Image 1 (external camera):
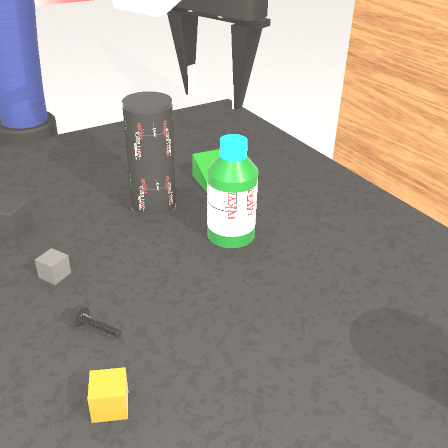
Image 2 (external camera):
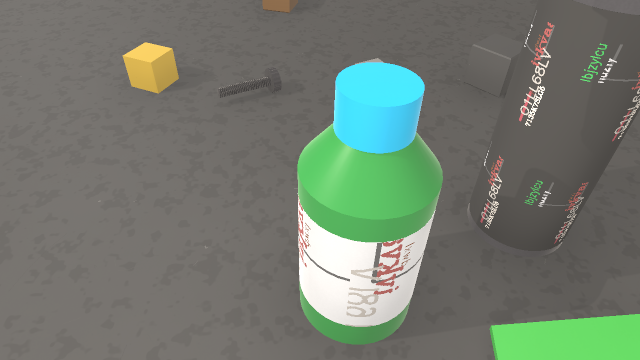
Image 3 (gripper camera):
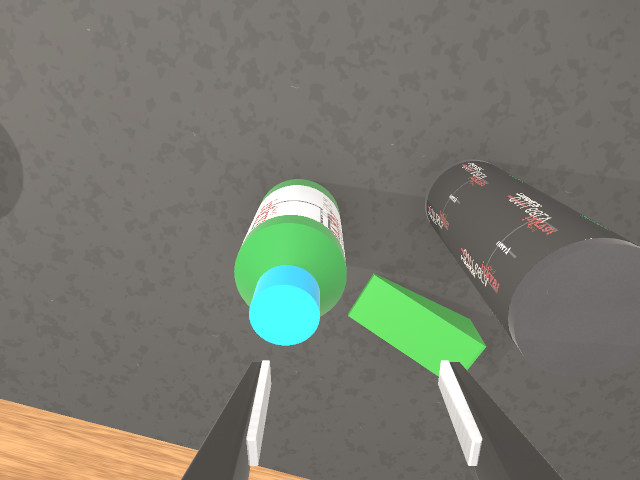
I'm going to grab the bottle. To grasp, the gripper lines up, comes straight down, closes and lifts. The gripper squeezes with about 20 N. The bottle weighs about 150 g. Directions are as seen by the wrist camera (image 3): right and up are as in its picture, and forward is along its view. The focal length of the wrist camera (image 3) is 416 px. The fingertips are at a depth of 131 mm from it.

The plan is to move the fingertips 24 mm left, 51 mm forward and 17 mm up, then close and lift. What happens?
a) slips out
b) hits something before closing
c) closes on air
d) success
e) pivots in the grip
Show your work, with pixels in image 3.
Open fingertips: (230, 296) and (351, 296)
Their height above the table: 96 mm
Way in: clear.
The fingers overlap it by 19 mm from their tips.
Width at the pads: 27 mm
Once gripped, the pads press on it head-on.
Weight: about 150 g
Center of mass: (294, 248), 2 mm horizontally from the middle of where it's gripped
The pads can hold that.
Answer: d
